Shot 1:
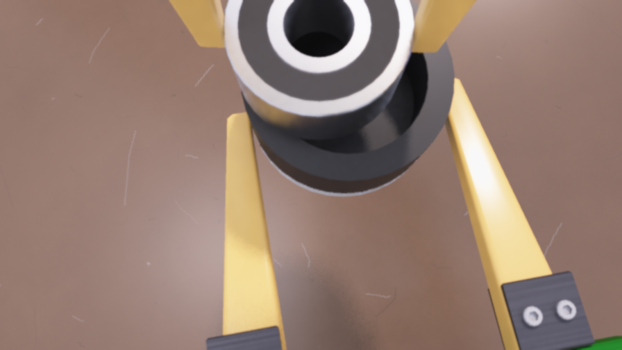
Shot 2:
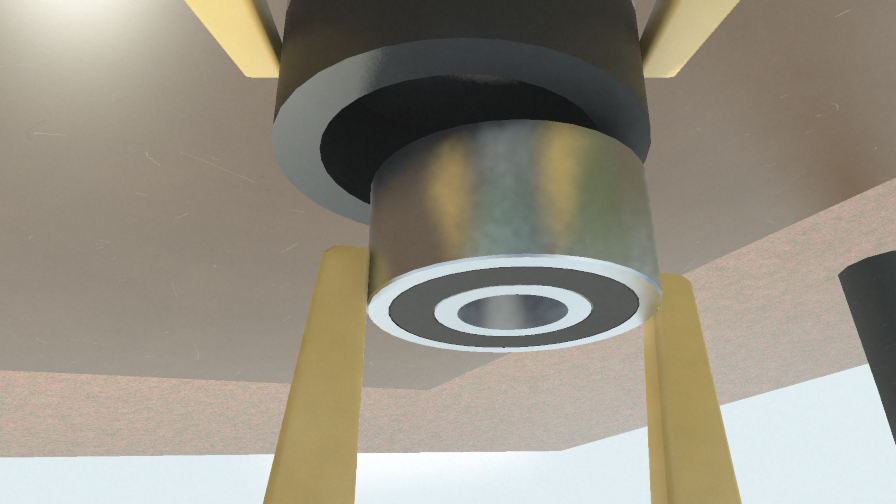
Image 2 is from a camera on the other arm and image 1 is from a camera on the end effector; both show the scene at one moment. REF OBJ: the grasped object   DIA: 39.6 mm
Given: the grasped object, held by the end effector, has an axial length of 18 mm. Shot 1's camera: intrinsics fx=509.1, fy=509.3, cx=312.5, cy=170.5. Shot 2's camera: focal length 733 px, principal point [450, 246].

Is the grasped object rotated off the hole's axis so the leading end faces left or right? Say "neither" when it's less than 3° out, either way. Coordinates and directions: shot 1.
neither

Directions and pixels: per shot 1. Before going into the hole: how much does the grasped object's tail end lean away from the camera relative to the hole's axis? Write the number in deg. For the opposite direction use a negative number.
-0.1

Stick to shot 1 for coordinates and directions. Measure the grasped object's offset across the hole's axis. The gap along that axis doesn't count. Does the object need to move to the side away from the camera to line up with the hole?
No
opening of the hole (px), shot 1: [347, 75]
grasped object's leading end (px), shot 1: [318, 60]
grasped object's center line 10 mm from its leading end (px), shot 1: [318, 41]
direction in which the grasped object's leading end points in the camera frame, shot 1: [0.00, 0.20, 0.98]
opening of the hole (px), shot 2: [460, 160]
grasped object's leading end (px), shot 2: [507, 195]
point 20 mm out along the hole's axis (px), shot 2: [461, 291]
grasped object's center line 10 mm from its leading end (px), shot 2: [510, 259]
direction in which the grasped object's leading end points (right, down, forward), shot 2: [-0.01, -0.91, 0.40]
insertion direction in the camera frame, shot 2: [0.00, -0.91, 0.41]
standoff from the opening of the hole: 3.8 mm
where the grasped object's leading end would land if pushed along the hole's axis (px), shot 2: [506, 172]
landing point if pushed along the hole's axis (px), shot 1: [317, 66]

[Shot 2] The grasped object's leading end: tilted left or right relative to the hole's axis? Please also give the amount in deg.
0.5° left
